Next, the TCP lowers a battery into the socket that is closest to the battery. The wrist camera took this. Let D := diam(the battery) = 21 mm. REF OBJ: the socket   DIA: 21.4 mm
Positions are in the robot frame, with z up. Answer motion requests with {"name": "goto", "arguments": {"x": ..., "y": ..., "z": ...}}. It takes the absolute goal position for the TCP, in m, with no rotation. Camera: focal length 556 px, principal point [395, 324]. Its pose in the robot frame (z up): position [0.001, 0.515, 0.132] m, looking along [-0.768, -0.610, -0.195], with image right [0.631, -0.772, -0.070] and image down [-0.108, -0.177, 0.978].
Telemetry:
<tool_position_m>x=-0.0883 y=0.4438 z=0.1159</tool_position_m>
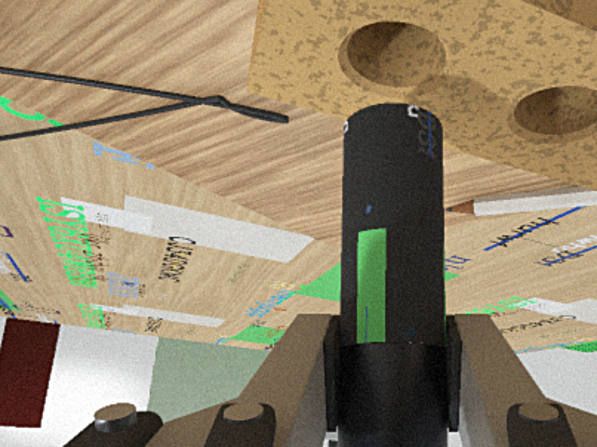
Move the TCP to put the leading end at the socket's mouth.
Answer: {"name": "goto", "arguments": {"x": -0.0872, "y": 0.4453, "z": 0.1013}}
